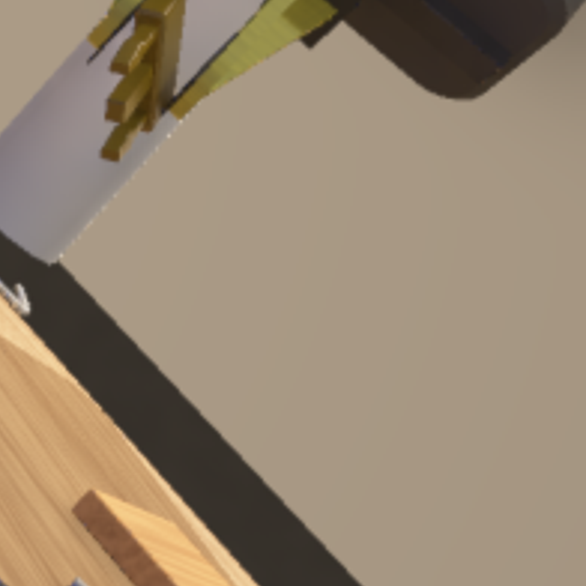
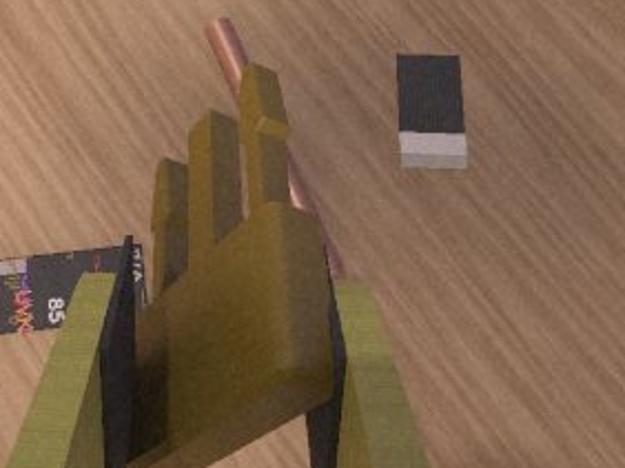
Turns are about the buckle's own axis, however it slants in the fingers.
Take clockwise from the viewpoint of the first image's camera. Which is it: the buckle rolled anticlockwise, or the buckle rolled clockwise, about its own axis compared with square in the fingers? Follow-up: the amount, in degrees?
32 deg anticlockwise
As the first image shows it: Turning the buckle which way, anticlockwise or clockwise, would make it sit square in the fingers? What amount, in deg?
32 deg clockwise
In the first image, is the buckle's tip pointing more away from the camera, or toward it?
Toward
